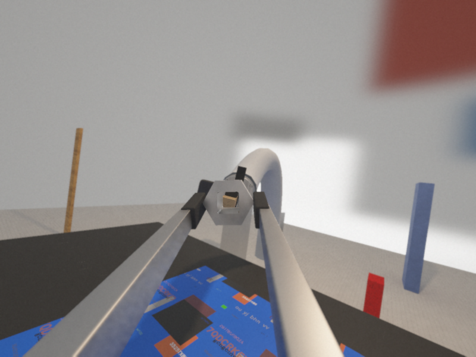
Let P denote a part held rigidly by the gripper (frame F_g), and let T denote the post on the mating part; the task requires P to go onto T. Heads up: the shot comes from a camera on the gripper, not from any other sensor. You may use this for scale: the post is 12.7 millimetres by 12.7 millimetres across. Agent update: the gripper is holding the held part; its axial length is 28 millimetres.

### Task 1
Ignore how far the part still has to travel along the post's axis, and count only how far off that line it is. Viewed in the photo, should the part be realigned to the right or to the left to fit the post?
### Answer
Left
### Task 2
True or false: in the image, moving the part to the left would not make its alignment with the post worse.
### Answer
True
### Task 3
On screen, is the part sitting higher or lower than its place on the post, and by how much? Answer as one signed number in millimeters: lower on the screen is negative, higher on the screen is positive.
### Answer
+9 mm
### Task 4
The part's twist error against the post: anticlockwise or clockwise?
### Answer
The twist error is anticlockwise.
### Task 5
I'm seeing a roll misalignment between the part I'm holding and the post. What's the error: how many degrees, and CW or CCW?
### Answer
15° CCW
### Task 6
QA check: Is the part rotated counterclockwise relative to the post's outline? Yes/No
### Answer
Yes
